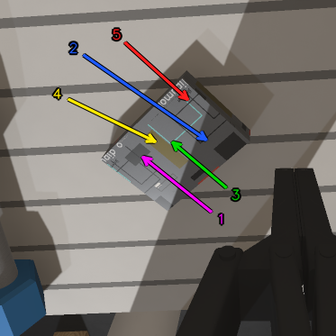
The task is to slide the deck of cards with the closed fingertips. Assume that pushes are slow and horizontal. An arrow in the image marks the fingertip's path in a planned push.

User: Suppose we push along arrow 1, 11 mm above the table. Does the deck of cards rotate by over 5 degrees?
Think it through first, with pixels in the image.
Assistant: The push goes from (210, 211) to (143, 157).
In the image, it goes mostly left.
The center of mass is at (176, 144).
The push's line passes below the center of mass.
Pushing left, below the center of mass, turns it clockwise.
Answer: Yes
